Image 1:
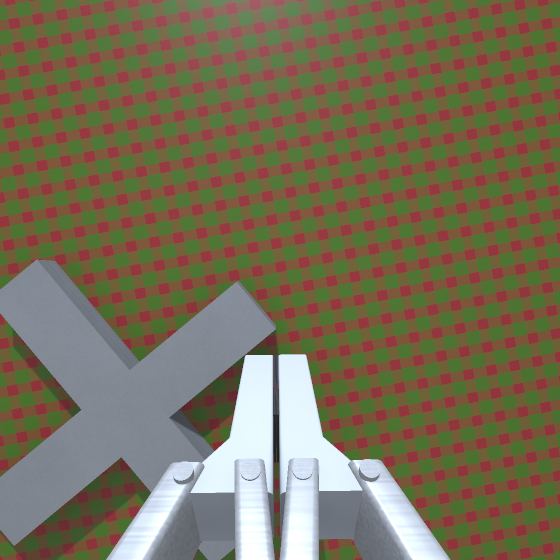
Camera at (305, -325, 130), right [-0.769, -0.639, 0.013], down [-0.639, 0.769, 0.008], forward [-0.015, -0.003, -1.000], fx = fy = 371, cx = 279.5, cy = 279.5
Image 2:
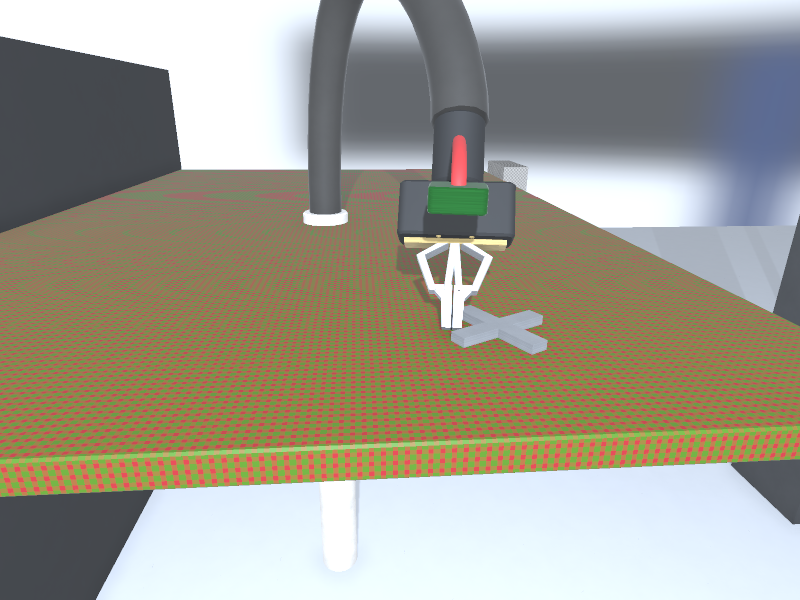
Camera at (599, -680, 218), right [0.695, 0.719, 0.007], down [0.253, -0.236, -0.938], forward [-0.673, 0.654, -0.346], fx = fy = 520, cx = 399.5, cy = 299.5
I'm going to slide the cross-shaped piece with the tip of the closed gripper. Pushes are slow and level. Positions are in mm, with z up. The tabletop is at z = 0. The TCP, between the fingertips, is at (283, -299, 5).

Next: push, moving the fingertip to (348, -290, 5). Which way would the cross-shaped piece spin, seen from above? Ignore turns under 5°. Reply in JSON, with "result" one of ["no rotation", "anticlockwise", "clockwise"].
{"result": "anticlockwise"}
